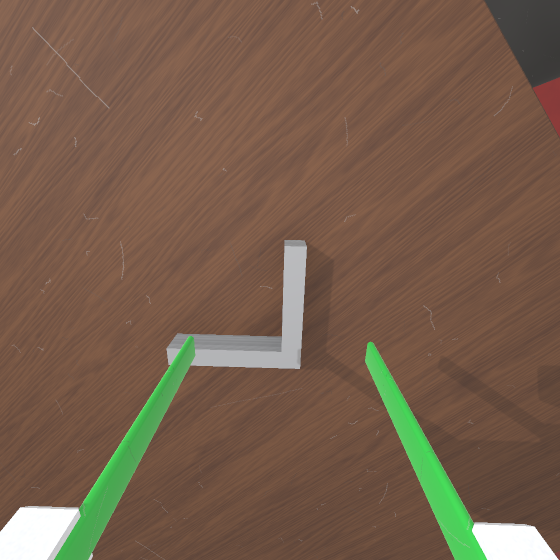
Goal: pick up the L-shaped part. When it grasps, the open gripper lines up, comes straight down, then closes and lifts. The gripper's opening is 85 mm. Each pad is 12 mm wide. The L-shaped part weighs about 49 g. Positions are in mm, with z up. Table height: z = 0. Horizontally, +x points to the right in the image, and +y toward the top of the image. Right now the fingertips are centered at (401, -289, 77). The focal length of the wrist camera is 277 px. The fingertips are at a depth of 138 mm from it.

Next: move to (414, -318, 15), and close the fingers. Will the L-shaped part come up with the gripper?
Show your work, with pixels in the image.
Open fingertips: (242, 334) and (357, 338)
Their height above the table: 15 mm
Way in: clear.
The fingers overlap it by 7 mm from their tips.
Width at the pads: 13 mm
Once gripped, the pads press on it head-on.
Weight: about 49 g
Center of mass: (260, 327), 25 mm horizontally from the middle of where it's gripped
The pads can hold that.
Answer: Yes

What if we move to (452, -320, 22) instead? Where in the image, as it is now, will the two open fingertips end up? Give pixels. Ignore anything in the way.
(294, 342) and (412, 345)

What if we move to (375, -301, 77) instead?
(147, 366) and (313, 372)
